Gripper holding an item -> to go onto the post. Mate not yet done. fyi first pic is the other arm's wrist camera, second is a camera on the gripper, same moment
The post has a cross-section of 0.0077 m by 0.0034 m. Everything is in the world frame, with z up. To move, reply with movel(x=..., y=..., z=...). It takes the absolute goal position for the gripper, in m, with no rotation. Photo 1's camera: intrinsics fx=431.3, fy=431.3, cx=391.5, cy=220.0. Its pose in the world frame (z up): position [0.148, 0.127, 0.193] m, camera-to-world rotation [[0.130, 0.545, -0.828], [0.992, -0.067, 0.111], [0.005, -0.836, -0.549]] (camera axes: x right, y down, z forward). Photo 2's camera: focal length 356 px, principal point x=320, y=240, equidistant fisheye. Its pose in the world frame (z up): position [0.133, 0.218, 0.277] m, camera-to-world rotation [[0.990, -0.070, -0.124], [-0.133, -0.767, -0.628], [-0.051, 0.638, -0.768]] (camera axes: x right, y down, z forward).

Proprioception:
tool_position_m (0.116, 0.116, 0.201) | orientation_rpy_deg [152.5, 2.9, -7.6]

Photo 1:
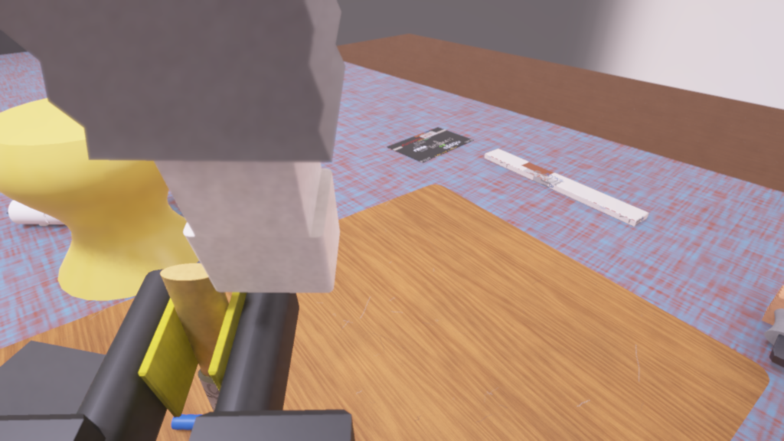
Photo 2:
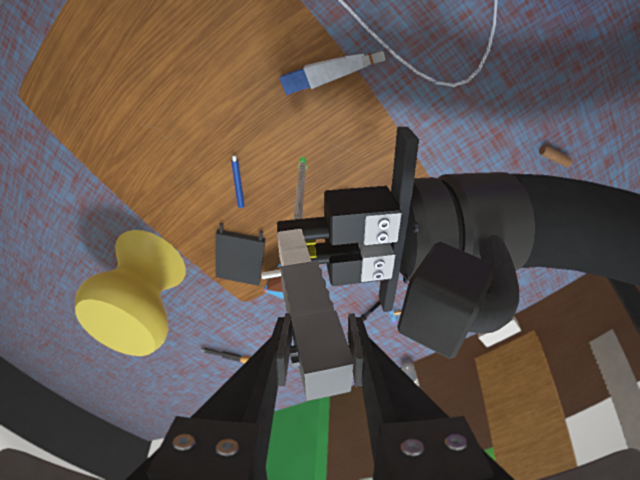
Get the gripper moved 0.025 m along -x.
movel(x=0.091, y=0.116, z=0.201)

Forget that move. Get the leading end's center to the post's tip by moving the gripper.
movel(x=0.115, y=0.104, z=0.200)
